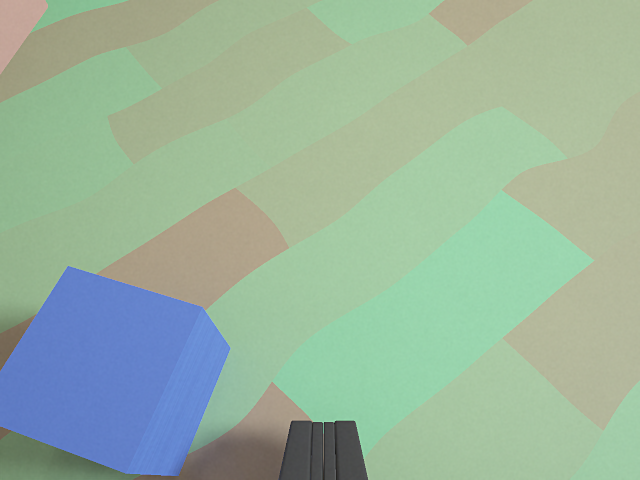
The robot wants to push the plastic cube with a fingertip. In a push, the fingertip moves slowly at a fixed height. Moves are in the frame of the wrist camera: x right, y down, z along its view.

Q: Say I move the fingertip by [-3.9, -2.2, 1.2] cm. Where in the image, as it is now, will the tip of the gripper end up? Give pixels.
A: [171, 338]

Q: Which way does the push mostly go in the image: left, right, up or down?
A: left

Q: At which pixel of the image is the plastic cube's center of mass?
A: [125, 375]

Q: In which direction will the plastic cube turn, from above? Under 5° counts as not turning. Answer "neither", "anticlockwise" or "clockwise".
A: anticlockwise
